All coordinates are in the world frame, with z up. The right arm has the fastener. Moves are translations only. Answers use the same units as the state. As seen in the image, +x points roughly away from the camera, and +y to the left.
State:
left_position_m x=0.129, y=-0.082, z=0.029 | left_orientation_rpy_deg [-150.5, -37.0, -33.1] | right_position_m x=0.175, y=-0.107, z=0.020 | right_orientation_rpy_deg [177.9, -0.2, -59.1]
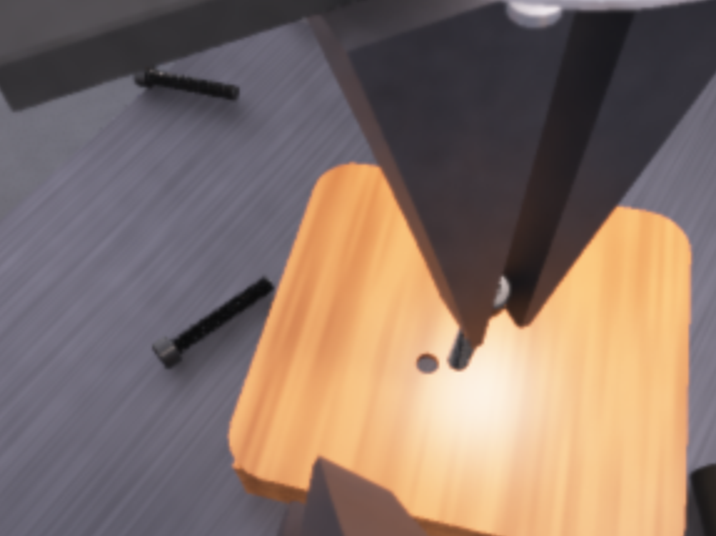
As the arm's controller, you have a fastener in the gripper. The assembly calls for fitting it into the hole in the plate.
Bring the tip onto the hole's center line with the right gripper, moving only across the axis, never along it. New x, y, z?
x=0.177, y=-0.099, z=0.020
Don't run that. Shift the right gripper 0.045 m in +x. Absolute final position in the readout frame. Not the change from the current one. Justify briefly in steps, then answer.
Now at x=0.175, y=-0.107, z=0.020
Move by x=0.045, y=0.000, z=0.000
x: 0.175 + 0.045 = 0.220
y: -0.107 + 0.000 = -0.107
z: 0.020 + 0.000 = 0.020
Answer: x=0.220, y=-0.107, z=0.020
